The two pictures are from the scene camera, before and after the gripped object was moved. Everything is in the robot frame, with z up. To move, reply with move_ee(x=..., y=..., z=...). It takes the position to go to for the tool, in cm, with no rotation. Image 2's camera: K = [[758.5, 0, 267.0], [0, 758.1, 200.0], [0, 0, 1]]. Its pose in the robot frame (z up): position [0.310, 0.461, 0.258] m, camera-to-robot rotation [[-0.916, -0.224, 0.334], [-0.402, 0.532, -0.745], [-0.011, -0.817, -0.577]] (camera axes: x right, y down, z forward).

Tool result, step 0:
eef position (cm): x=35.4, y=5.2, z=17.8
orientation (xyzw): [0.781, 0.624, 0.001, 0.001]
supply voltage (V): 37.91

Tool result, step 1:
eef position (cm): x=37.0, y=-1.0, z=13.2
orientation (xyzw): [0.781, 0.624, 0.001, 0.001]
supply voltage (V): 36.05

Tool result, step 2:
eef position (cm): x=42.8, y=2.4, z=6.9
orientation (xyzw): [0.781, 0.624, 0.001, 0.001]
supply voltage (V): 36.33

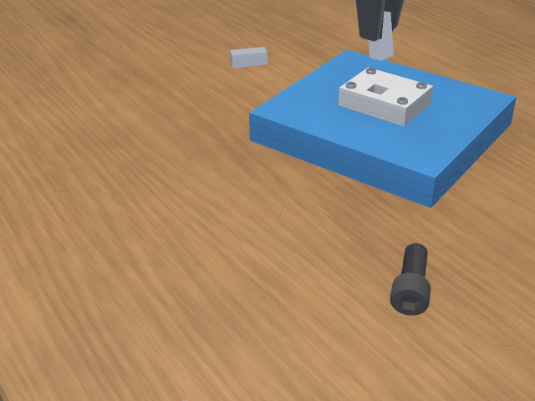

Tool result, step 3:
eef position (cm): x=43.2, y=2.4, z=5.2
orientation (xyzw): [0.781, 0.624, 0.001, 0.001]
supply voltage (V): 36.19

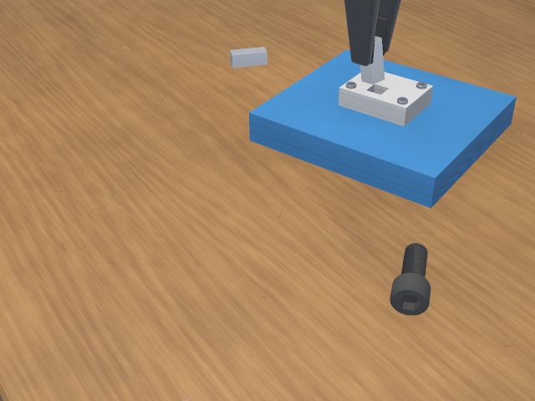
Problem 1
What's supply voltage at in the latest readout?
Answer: 36.19 V

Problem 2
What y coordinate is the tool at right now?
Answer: 2.4

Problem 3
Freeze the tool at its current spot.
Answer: move_ee(x=43.2, y=2.4, z=5.2)

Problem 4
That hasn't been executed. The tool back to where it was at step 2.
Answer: move_ee(x=42.8, y=2.4, z=6.9)
